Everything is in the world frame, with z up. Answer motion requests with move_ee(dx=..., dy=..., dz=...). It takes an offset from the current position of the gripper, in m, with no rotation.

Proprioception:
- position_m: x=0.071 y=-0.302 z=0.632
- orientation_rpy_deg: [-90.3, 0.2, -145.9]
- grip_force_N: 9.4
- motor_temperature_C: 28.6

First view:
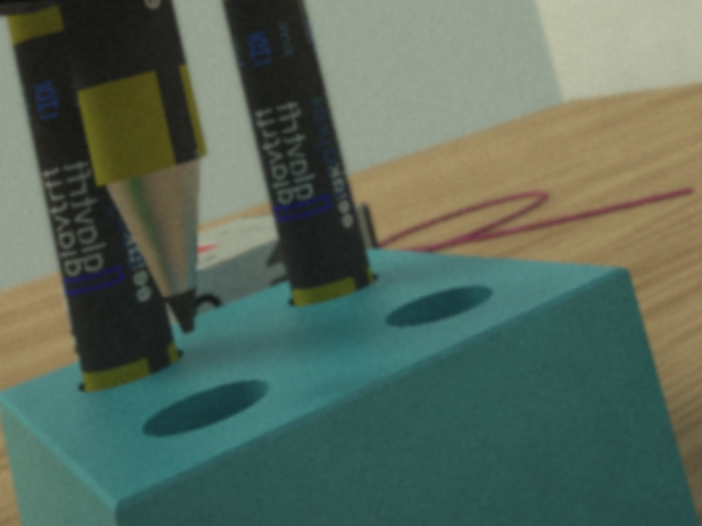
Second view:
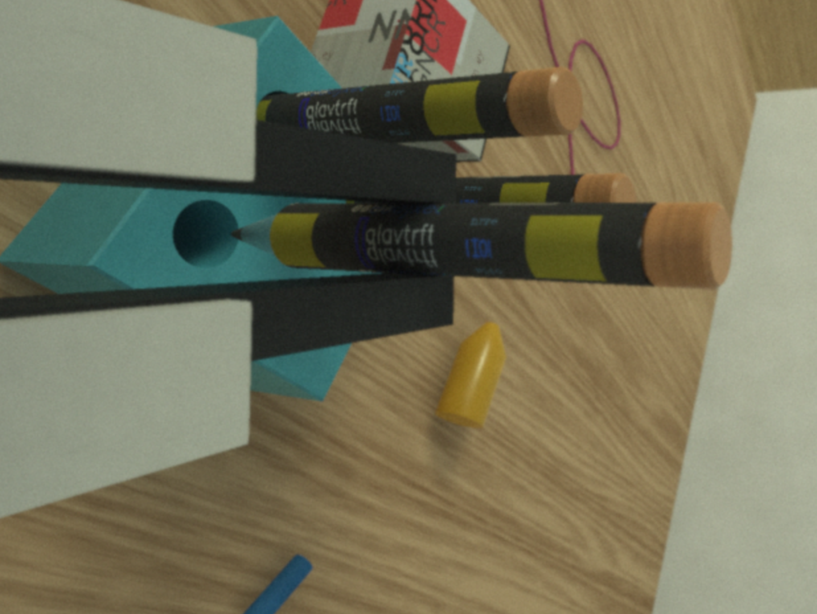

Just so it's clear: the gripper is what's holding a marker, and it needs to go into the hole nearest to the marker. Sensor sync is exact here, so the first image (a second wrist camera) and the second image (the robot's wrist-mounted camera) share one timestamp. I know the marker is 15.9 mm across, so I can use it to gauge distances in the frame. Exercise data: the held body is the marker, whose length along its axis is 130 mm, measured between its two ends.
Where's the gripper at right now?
x=0.071 y=-0.302 z=0.632
